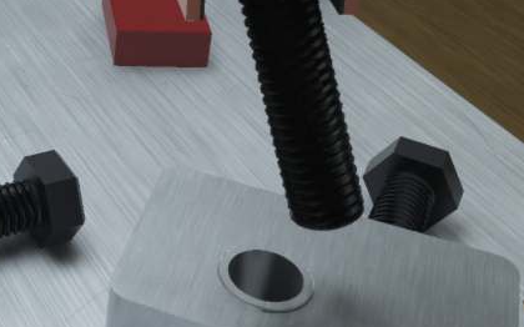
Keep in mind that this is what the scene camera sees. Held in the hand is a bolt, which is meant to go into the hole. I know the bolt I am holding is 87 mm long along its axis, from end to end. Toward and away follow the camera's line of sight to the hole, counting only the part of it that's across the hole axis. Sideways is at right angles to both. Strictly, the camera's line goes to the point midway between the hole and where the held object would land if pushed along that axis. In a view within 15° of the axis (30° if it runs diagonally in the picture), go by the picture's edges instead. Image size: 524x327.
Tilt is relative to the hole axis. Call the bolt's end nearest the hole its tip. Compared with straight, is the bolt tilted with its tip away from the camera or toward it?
It's tilted with its tip toward the camera.
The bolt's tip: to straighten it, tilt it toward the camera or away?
Away, by 5°.
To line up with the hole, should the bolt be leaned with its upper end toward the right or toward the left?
Its upper end should be leaned toward the right.
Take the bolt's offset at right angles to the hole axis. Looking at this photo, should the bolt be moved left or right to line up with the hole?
It should be moved left.
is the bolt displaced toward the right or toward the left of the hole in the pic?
toward the right
